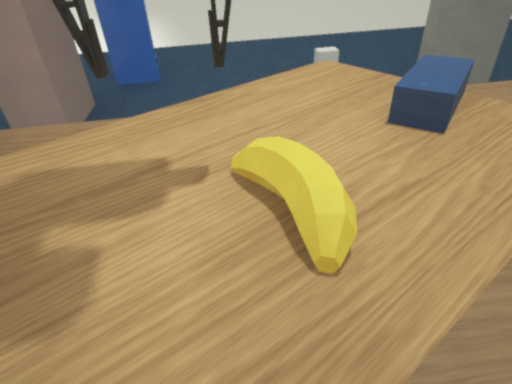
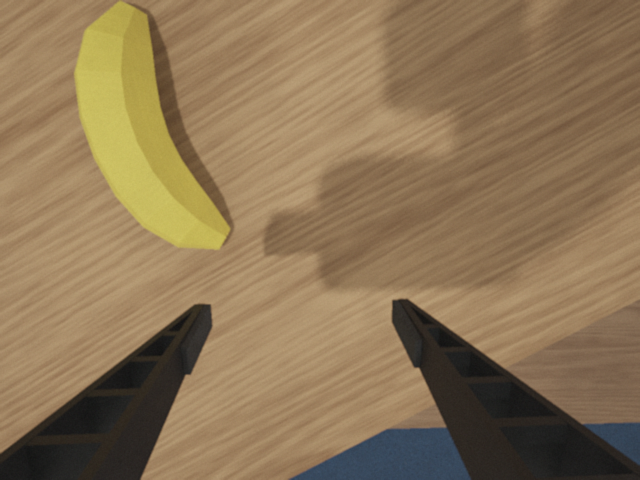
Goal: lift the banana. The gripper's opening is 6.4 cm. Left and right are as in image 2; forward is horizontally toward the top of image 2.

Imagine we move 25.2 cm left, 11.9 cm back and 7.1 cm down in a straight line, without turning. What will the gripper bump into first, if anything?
The block
